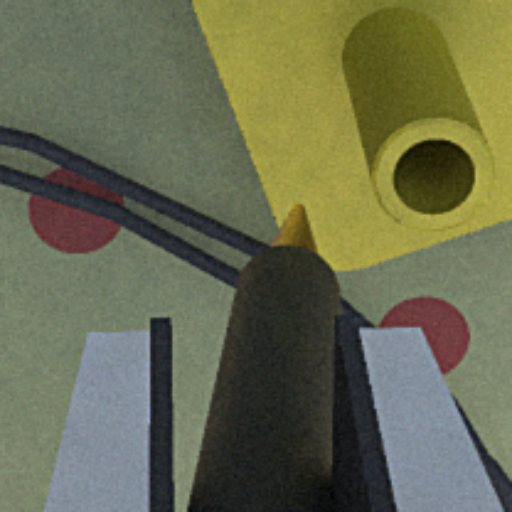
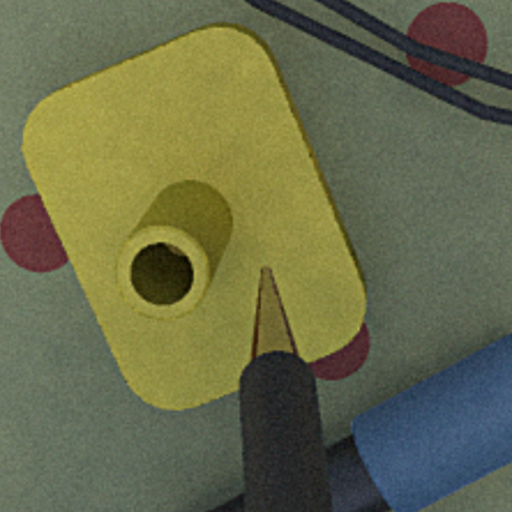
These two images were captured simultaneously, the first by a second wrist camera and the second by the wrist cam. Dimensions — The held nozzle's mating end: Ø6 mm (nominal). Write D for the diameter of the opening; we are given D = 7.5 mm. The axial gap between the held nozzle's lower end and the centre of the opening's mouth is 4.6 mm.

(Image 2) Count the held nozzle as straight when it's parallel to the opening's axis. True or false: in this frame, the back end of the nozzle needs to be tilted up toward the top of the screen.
True

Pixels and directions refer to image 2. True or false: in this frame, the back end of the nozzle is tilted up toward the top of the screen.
False

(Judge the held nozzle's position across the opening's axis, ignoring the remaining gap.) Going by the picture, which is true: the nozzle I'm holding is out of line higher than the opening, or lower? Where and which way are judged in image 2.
higher

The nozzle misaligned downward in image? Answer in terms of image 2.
No

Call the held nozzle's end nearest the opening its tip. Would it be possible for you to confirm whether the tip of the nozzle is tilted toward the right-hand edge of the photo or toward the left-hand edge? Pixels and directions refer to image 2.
It is tilted toward the left-hand edge.

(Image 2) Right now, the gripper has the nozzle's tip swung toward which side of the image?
Left

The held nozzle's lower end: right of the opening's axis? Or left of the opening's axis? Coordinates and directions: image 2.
Right

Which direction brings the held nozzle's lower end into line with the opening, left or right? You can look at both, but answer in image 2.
Left

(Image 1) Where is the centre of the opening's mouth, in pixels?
(434, 177)

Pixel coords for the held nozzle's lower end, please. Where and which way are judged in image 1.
(298, 209)

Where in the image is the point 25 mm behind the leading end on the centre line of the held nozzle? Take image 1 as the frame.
(289, 284)

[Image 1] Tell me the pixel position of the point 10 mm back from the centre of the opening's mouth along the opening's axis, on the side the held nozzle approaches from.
(449, 224)

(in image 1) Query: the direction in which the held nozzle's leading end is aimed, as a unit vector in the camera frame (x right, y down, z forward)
[0.08, -0.14, 0.99]

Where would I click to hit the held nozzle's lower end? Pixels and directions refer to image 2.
(266, 270)

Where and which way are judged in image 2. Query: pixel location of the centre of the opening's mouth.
(161, 274)

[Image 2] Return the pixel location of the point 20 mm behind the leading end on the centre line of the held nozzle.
(273, 349)

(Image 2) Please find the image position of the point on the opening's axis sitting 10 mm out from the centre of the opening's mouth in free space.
(150, 294)

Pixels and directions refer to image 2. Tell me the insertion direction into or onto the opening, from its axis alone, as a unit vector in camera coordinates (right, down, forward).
[0.06, -0.35, 0.94]

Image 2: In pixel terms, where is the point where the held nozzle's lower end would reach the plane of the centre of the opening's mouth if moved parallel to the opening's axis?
(269, 262)

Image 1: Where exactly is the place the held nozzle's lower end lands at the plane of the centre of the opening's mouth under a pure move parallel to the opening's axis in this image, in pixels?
(295, 188)

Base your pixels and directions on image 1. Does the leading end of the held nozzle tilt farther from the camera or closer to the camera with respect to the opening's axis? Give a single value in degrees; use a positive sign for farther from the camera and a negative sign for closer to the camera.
13

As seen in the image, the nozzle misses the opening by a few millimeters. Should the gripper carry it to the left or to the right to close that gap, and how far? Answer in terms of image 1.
To the right, 12.4 mm

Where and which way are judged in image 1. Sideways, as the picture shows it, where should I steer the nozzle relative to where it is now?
Further right
